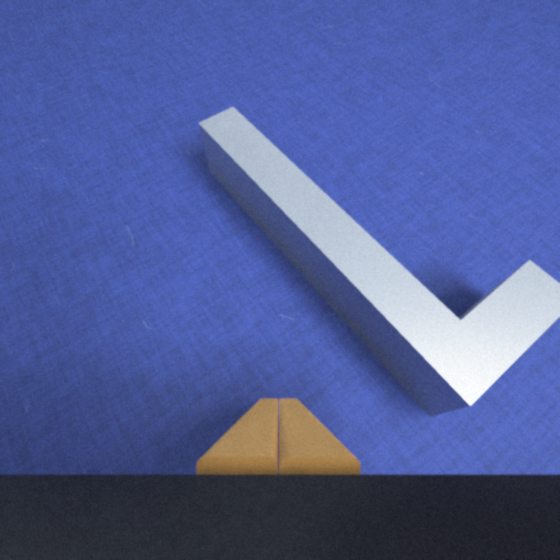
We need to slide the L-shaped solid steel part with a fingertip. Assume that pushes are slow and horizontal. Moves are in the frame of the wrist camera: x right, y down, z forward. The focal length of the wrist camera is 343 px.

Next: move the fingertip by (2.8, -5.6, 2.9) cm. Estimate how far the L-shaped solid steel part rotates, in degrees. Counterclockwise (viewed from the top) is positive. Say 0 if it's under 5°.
0
